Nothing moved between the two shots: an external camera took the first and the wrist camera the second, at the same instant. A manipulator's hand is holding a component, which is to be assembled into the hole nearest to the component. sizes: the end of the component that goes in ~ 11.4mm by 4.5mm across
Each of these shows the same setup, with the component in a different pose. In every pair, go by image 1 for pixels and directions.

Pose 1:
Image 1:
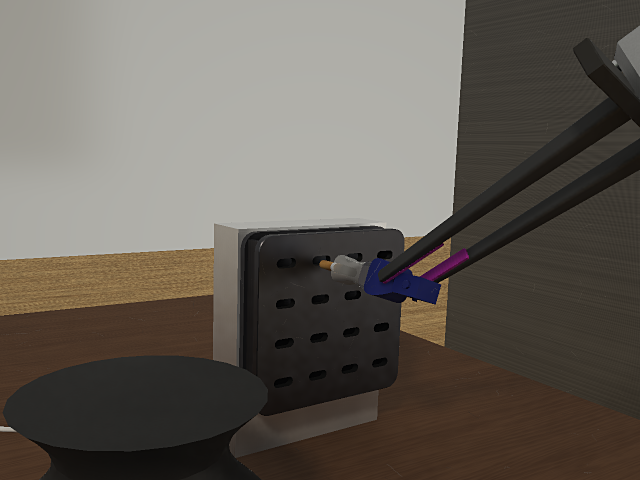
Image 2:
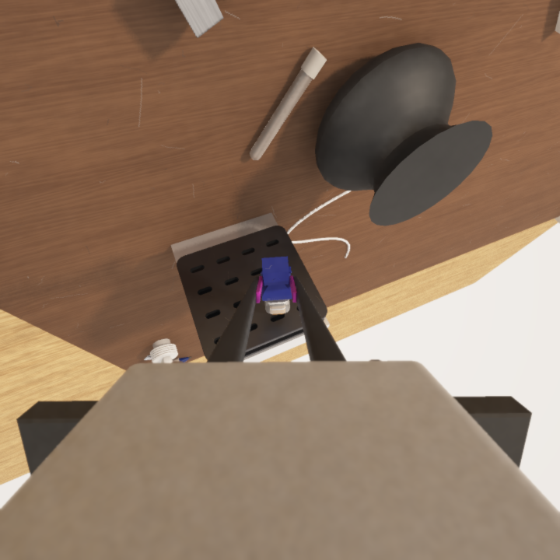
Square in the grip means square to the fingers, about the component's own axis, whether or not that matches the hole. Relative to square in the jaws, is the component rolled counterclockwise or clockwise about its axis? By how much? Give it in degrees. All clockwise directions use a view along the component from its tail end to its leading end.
Counterclockwise, 3.5 degrees
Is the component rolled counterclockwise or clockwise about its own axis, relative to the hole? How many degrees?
Clockwise, 19.1 degrees

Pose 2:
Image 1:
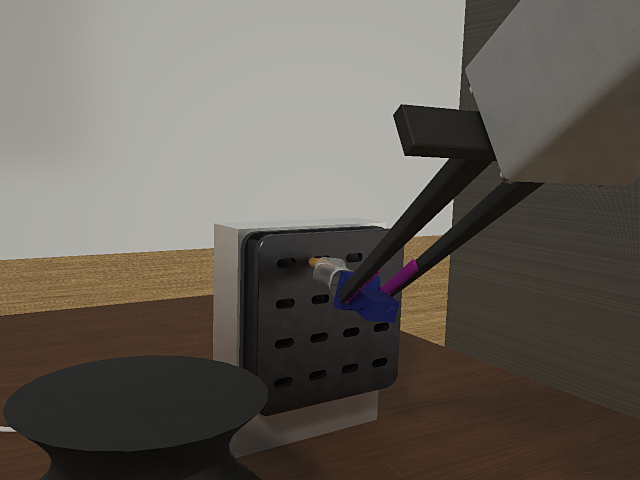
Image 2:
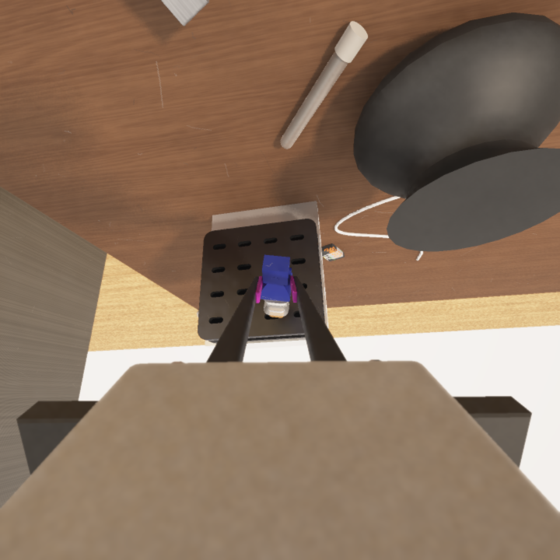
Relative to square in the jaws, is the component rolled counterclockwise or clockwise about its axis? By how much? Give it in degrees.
Clockwise, 7.0 degrees
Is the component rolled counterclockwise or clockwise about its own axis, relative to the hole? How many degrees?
Clockwise, 7.3 degrees
